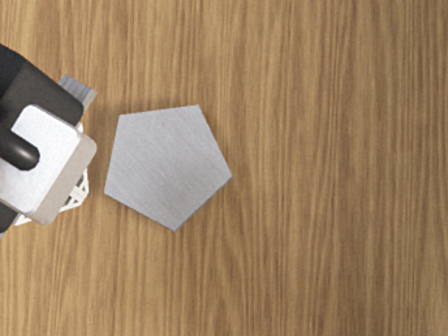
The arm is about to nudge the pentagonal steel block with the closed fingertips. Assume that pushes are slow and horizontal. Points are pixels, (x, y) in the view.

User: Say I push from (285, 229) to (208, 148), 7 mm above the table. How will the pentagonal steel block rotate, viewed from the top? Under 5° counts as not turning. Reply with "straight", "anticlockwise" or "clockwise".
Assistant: anticlockwise
